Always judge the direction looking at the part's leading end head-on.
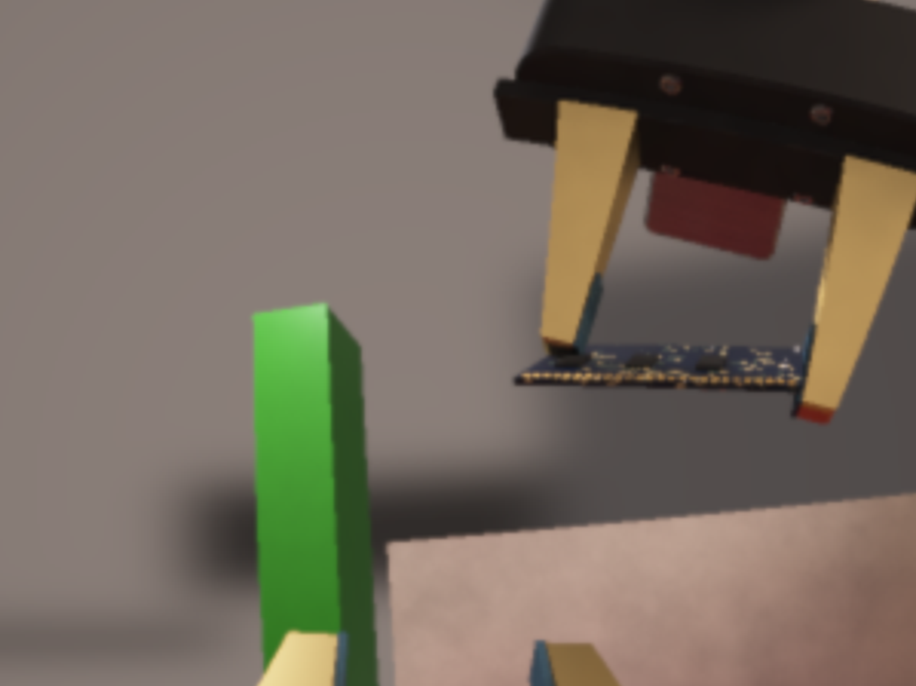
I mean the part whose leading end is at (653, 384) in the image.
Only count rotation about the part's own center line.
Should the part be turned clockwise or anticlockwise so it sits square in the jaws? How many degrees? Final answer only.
Clockwise, 13°
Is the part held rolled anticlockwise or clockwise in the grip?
Anticlockwise
